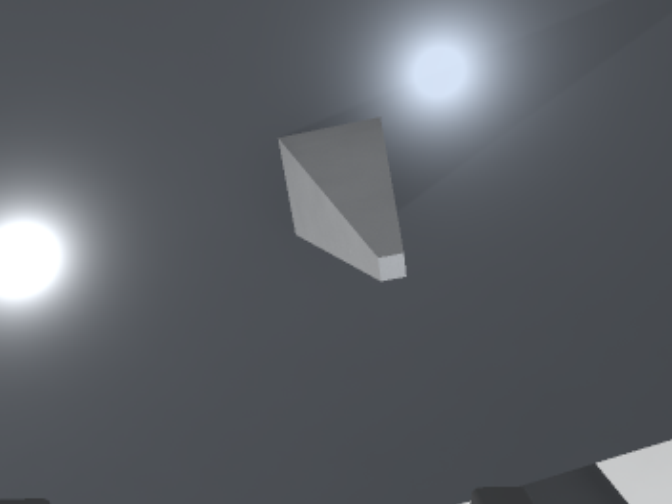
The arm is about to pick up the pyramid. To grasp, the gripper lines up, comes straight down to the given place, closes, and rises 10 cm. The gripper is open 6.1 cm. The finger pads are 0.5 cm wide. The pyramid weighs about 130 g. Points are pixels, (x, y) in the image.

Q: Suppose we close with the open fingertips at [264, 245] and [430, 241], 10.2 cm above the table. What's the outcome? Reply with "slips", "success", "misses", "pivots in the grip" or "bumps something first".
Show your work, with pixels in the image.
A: Way in: clear.
The fingers overlap it by 2.9 cm from their tips.
Width at the pads: 1.9 cm
Once gripped, the pads press on it about 15° from head-on.
Weight: about 130 g
Center of mass: [347, 195], 0.2 cm horizontally from the middle of where it's gripped
The pads can hold that.
Answer: success
